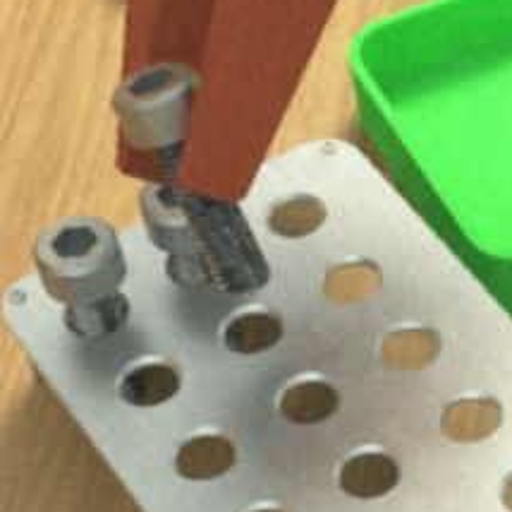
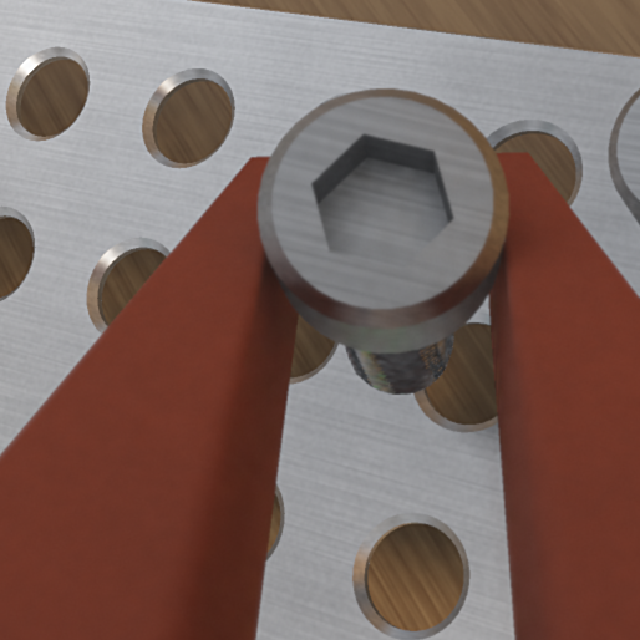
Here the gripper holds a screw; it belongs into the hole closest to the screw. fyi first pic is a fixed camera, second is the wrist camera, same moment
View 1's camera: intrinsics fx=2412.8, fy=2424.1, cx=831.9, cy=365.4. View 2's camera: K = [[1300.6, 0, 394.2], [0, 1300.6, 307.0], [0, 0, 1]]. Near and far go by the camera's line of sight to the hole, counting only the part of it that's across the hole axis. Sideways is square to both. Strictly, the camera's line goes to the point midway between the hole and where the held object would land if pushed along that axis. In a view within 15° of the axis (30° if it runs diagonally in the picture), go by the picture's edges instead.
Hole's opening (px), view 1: (251, 329)
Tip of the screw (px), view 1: (247, 283)
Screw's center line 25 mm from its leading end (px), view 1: (202, 190)
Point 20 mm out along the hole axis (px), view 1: (236, 268)
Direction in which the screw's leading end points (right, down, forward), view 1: [0.25, 0.78, 0.58]
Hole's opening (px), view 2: (468, 371)
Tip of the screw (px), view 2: (400, 344)
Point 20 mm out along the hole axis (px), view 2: (410, 336)
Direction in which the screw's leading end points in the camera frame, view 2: [0.03, 0.23, 0.97]
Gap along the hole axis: 16.7 mm
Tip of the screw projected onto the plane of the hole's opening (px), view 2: (449, 373)
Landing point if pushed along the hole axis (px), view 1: (259, 333)
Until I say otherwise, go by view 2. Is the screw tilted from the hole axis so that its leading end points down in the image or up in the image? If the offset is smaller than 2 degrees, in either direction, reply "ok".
Down
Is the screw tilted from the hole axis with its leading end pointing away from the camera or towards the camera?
Away
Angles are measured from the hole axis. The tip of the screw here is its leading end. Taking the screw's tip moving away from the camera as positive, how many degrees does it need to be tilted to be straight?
-18°
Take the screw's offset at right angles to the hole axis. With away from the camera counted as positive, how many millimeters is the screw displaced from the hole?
2.1 mm
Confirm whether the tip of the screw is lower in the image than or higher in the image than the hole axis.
Lower
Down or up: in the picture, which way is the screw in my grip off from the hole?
down
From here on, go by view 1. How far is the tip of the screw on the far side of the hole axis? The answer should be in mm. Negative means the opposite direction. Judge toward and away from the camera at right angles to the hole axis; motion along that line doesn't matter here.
-2.0
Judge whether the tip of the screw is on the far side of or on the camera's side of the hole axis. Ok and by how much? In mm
2.0 mm to the camera's side
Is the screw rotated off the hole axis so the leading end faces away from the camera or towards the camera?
Towards
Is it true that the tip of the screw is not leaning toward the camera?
No
